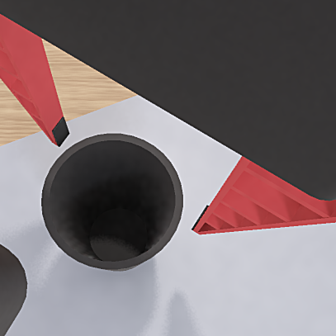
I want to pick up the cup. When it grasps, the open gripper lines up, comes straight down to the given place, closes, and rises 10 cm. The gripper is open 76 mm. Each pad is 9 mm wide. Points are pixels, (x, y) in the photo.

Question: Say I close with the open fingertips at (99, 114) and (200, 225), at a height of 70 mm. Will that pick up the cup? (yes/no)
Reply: no
